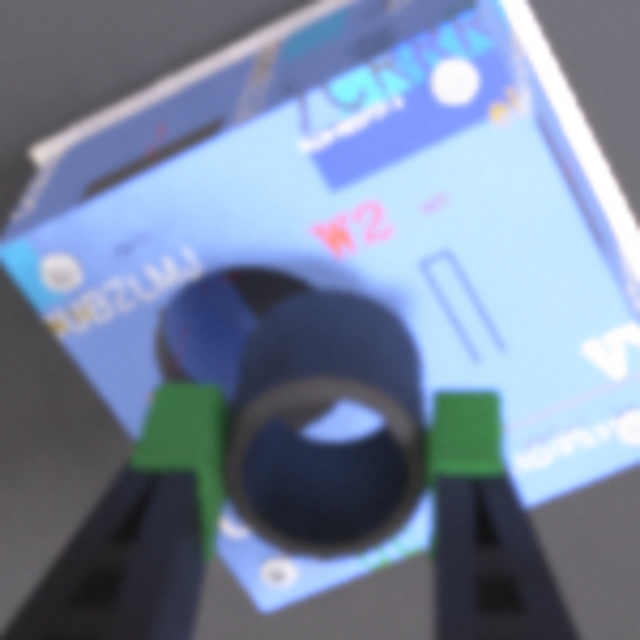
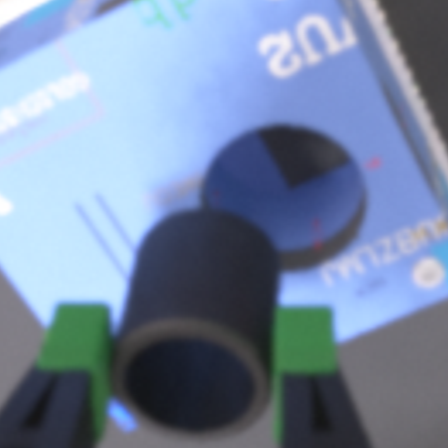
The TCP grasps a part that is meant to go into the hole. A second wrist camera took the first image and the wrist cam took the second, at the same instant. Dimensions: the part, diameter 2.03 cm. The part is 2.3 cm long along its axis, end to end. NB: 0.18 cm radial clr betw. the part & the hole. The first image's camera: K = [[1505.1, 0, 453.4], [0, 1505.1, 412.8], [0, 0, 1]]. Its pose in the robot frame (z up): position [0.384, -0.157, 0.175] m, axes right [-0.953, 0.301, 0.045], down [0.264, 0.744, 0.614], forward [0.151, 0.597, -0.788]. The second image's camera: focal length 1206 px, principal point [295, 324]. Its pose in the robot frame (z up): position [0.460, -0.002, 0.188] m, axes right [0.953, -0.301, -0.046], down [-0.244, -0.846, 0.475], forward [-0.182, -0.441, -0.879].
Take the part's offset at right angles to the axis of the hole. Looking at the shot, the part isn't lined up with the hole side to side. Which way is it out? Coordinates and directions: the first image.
Right
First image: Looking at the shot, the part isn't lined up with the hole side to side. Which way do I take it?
Left
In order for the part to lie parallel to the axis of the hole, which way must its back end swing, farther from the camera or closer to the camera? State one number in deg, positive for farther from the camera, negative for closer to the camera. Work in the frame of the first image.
7
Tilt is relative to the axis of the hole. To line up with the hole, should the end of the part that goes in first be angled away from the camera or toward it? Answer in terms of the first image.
toward
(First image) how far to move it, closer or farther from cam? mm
farther, 6.2 mm
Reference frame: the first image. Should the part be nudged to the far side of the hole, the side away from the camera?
Yes
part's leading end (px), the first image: [332, 374]
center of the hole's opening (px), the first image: [255, 354]
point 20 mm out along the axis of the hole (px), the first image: [234, 449]
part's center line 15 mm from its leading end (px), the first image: [328, 436]
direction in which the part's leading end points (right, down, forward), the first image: [-0.04, -0.44, 0.90]
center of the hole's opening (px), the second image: [283, 201]
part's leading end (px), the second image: [208, 268]
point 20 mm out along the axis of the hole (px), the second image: [282, 274]
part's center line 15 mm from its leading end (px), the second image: [196, 341]
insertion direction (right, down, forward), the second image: [0.00, -0.55, 0.83]
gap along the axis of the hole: 11.5 mm
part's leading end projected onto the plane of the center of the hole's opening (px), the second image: [213, 227]
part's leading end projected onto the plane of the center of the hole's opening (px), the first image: [339, 323]
